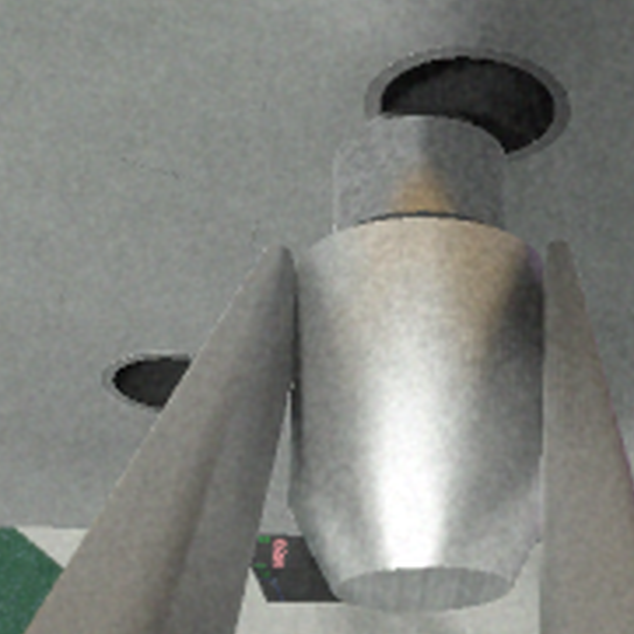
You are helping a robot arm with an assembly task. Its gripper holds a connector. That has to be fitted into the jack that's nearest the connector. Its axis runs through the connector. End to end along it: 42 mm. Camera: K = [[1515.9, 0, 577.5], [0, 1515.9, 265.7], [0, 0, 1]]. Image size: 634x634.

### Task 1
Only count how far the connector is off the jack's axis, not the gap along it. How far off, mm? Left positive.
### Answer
4 mm
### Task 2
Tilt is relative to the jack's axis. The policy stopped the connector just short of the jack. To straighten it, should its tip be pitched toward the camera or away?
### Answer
Its tip should be pitched away from the camera.
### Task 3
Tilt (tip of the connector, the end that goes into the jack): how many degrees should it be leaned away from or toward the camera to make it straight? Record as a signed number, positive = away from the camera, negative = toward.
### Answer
2.8°
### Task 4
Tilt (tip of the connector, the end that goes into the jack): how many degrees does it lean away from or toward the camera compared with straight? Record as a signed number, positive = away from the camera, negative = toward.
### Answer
-2.8°
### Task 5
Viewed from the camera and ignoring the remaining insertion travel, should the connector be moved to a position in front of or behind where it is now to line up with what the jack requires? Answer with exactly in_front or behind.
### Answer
in_front
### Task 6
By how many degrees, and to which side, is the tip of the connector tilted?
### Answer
2.4° to the left
